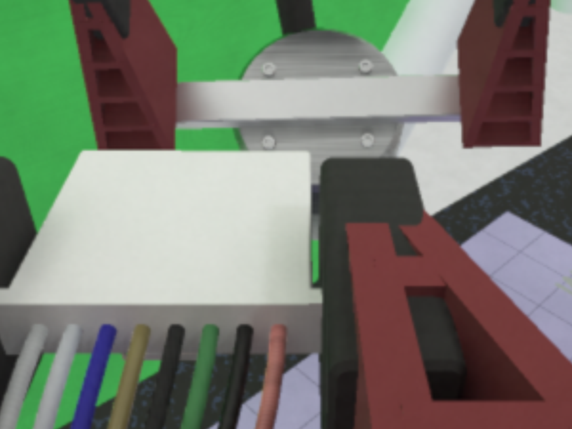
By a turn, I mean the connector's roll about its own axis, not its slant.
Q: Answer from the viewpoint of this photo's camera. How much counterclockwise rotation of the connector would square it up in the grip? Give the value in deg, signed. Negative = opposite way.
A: 0.0
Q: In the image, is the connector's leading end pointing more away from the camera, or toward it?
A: Away
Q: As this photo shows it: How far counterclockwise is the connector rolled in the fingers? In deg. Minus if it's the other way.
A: 0.0
